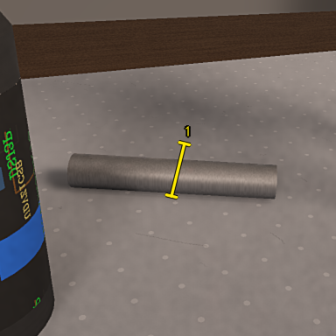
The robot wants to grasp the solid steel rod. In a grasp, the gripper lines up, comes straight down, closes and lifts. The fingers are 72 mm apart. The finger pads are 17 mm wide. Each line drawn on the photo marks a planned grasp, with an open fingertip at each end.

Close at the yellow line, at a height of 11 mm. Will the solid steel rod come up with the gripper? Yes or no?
Yes
